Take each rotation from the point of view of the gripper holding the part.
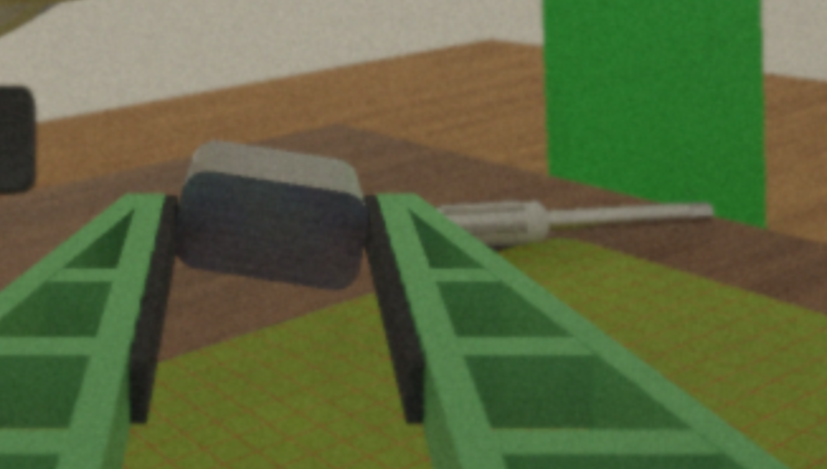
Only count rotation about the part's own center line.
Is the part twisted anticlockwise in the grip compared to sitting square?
No
